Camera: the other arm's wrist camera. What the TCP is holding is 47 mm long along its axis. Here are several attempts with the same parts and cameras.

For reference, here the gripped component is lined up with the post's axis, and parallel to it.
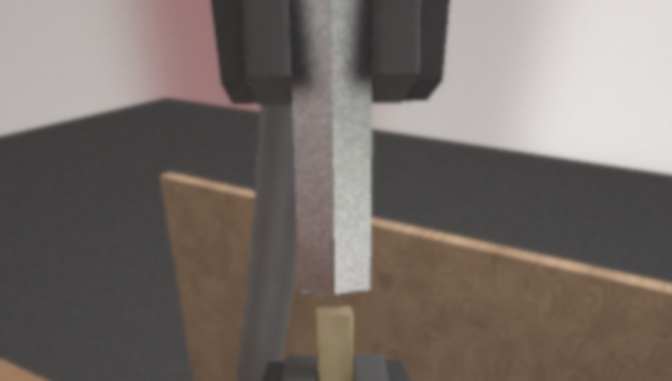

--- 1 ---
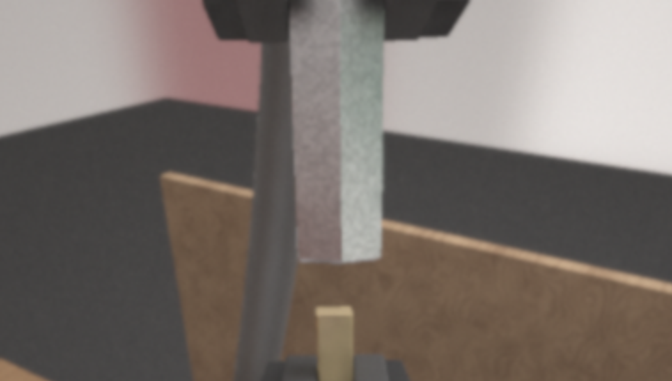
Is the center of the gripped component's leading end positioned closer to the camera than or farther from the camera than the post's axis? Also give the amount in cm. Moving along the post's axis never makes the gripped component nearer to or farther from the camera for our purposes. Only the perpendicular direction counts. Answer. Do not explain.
1.2 cm closer
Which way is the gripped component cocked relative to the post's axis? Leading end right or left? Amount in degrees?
0 degrees
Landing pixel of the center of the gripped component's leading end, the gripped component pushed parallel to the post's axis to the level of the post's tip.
[338, 328]
